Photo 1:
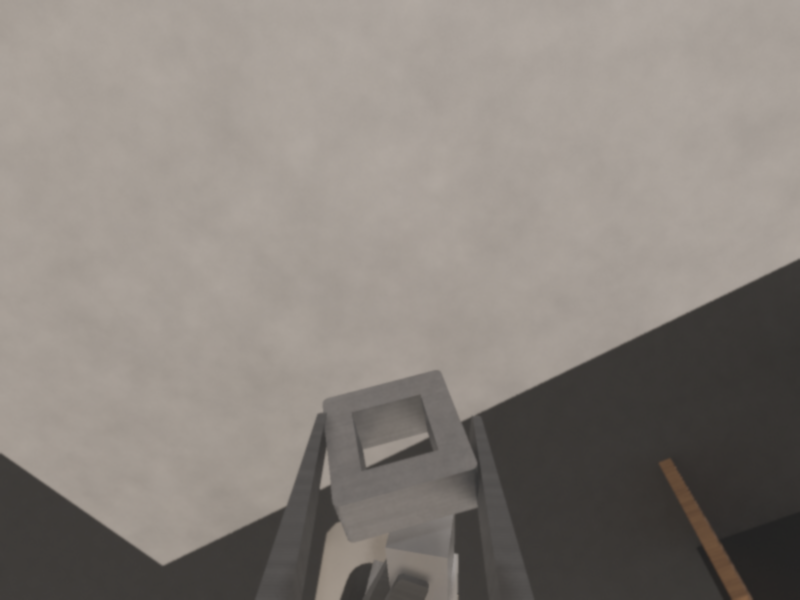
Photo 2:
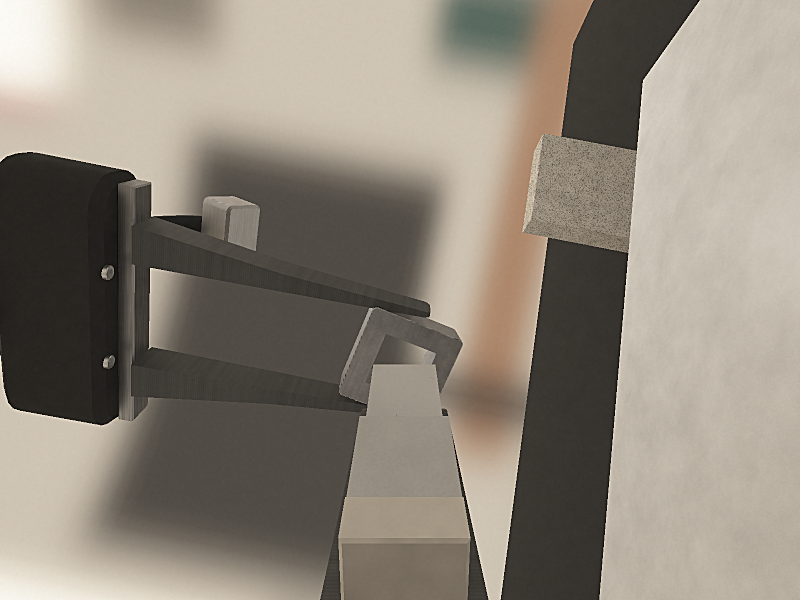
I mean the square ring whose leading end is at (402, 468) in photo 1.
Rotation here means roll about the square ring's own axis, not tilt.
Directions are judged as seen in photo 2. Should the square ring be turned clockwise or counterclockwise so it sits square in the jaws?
Counterclockwise

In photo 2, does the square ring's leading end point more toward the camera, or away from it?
Toward
